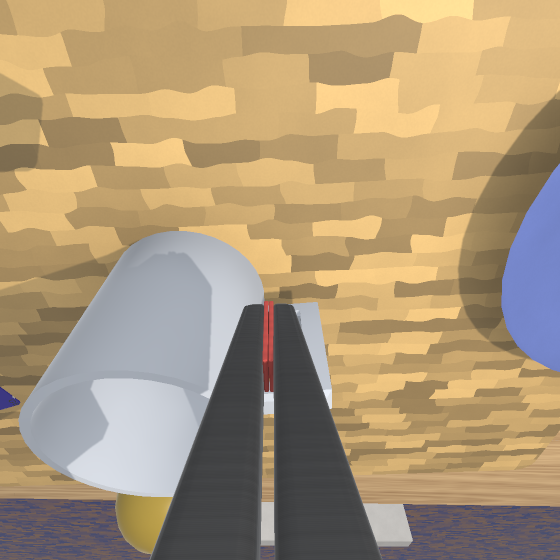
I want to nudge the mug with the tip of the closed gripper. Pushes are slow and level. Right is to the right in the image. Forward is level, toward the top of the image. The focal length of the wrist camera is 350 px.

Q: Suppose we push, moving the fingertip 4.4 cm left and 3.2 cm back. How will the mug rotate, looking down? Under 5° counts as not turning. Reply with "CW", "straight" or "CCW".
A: CCW

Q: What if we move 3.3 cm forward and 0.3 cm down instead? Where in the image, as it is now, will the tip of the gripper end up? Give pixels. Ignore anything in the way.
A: (266, 200)

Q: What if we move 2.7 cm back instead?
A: (270, 379)

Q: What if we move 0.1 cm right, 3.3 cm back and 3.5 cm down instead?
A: (273, 319)

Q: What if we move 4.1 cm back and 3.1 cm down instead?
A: (271, 341)

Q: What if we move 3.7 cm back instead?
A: (271, 398)

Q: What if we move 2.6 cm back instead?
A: (270, 377)

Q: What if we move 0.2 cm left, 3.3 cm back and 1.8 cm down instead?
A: (266, 349)
